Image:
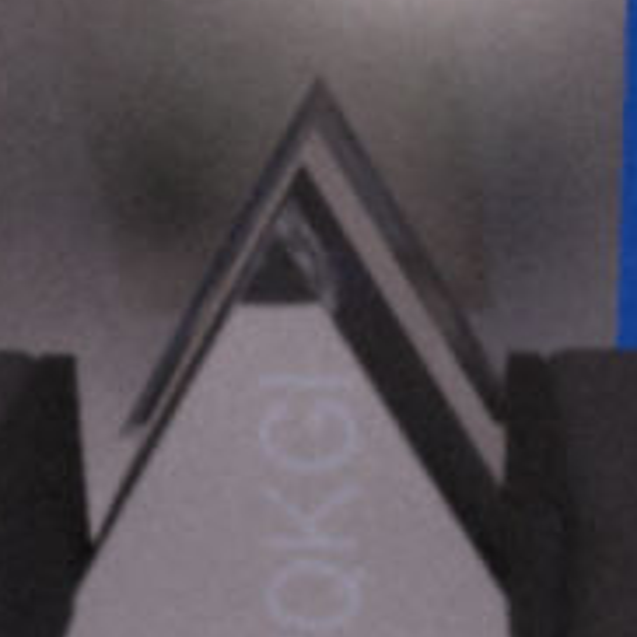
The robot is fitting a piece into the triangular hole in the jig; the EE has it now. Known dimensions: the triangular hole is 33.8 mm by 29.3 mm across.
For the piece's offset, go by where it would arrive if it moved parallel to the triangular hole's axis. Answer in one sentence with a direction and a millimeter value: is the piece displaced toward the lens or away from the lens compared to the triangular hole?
It is displaced 0.6 mm toward the lens.
